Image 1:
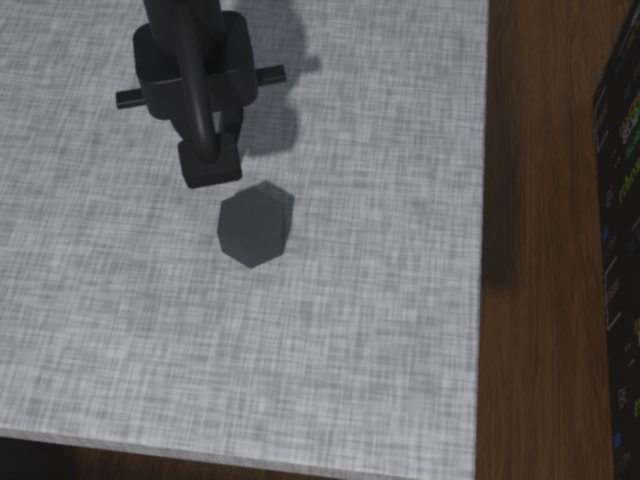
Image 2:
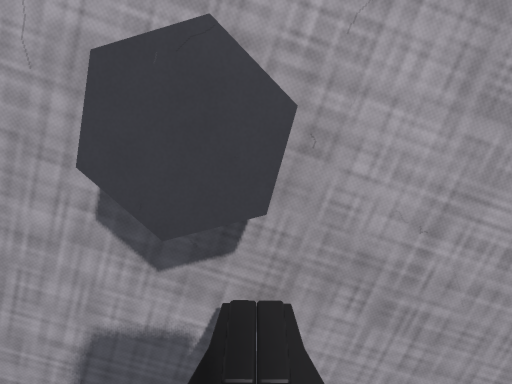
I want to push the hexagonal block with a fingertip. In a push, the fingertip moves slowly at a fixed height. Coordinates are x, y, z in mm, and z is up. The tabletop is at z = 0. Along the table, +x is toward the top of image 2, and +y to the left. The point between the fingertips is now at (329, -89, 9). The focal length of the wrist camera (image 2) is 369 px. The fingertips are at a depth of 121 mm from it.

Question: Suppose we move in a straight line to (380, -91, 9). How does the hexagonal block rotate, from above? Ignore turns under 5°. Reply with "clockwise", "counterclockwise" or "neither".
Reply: counterclockwise

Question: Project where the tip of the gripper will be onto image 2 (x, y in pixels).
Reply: (261, 170)

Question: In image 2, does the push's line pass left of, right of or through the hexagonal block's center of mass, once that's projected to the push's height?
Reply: Right of it

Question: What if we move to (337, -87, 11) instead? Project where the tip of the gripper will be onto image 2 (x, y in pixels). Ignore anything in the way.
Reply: (250, 304)

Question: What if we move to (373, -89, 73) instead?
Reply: (250, 337)
